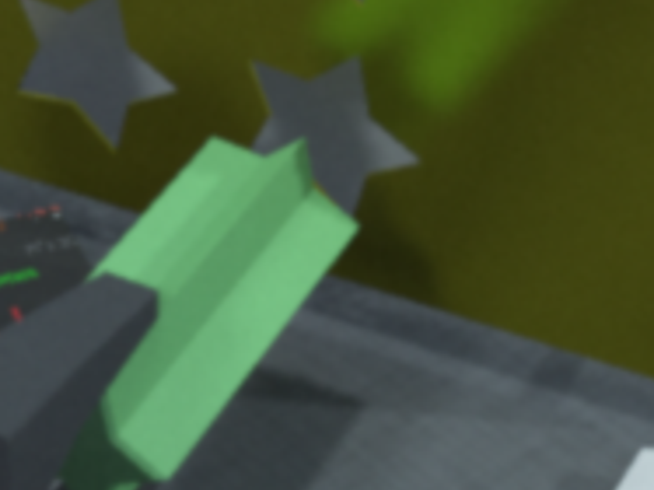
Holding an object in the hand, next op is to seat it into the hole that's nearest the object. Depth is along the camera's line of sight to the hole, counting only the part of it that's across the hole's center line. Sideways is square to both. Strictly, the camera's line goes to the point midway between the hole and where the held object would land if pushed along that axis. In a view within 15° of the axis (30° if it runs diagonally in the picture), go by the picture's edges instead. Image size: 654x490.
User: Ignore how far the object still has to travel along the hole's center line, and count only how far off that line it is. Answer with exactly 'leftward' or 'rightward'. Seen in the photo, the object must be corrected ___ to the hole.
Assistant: leftward
